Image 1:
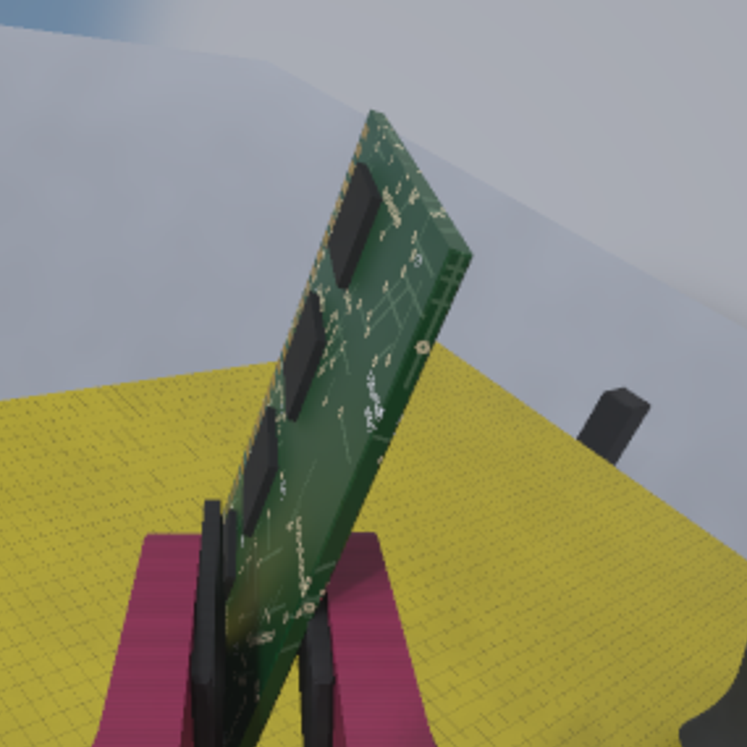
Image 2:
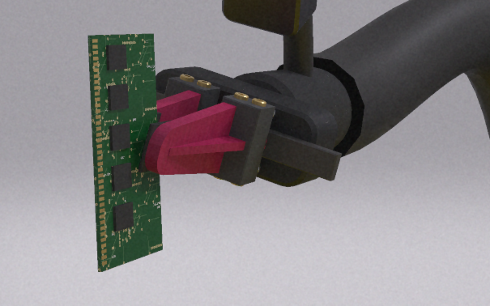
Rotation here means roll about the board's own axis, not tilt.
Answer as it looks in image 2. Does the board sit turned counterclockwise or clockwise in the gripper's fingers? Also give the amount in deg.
counterclockwise, 19°

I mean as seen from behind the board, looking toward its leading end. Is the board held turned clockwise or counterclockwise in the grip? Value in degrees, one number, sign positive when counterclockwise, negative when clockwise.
-19
